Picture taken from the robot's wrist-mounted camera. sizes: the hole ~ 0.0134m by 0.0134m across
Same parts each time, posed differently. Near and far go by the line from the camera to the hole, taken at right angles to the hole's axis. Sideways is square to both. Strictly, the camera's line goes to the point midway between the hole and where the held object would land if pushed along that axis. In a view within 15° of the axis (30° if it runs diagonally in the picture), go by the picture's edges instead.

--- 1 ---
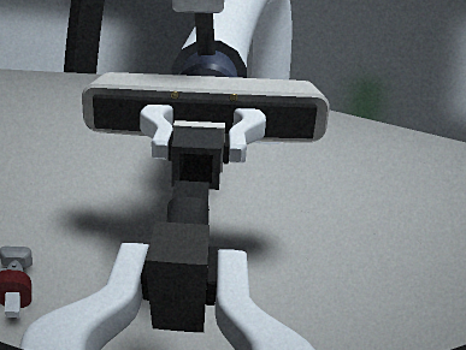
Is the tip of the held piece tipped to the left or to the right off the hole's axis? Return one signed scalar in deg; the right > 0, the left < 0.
0.0

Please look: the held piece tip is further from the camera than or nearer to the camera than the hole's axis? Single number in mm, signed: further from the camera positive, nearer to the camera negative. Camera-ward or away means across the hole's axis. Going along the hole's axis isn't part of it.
0

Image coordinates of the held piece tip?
x=192, y=194

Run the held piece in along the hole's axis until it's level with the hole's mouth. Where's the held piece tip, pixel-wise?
x=195, y=168

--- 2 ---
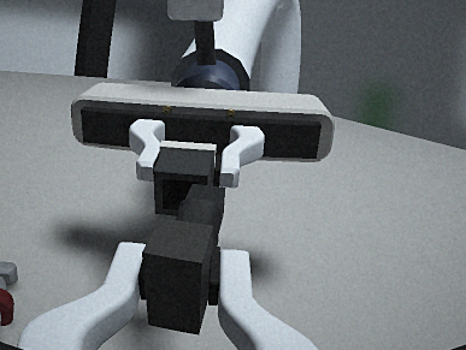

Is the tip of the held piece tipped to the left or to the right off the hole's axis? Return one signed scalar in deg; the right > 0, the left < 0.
6.2

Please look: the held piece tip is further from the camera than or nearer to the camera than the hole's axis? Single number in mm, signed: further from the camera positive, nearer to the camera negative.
-3

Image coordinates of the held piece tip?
x=208, y=199

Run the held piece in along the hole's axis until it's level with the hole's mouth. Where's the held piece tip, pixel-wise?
x=209, y=194

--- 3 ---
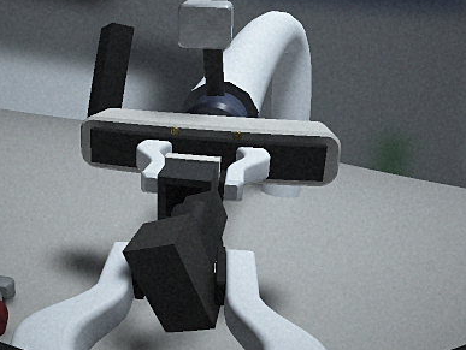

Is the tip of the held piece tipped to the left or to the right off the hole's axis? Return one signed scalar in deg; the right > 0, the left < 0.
3.5

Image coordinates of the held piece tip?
x=207, y=206

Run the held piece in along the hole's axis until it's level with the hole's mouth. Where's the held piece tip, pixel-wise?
x=208, y=204

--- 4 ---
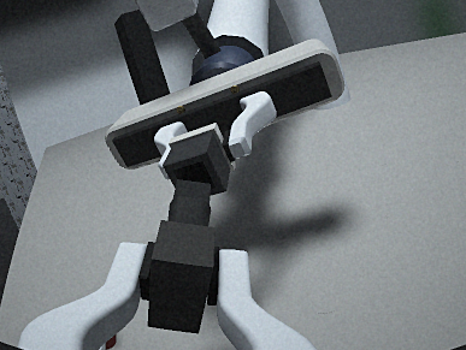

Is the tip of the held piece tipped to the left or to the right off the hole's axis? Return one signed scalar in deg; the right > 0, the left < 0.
-5.1

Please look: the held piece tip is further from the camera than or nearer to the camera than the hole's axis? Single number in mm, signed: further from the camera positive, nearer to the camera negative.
-5

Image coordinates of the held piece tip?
x=192, y=194

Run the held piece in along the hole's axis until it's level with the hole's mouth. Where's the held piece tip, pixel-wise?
x=199, y=171

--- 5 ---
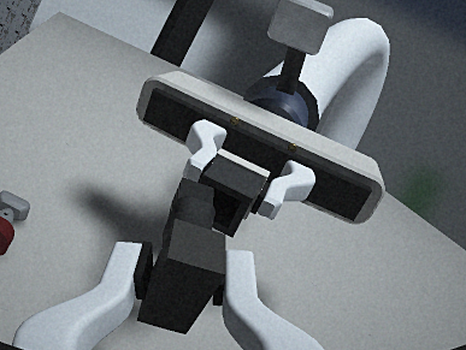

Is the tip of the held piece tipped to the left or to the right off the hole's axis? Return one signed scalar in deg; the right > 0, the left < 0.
-18.0

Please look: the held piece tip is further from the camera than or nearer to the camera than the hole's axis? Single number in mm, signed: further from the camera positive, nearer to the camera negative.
0

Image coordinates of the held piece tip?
x=192, y=194

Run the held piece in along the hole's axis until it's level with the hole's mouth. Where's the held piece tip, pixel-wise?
x=196, y=189

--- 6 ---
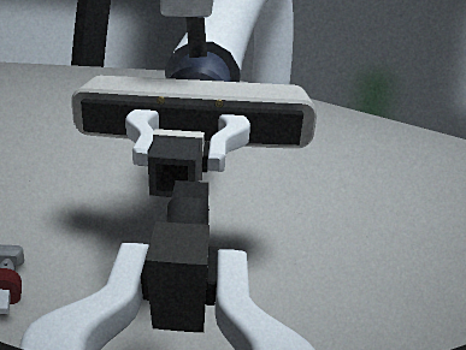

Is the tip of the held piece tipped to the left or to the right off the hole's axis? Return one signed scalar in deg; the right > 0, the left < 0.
-1.1

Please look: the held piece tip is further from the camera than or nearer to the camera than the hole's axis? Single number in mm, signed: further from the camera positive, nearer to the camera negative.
-8

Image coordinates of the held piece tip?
x=192, y=194

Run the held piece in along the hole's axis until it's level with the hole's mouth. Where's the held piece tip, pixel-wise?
x=196, y=168

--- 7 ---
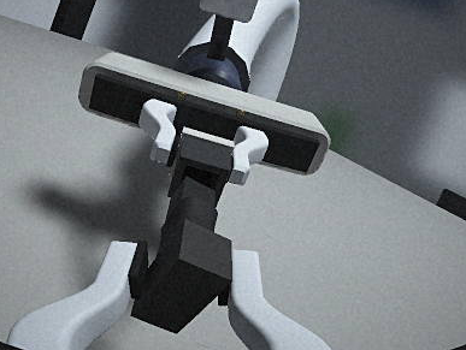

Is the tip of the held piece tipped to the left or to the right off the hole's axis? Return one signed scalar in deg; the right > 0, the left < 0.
0.0

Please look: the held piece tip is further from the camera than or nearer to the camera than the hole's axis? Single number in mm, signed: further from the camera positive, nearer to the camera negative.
-2

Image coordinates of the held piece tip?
x=192, y=194

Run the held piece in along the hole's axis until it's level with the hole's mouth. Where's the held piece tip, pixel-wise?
x=194, y=180
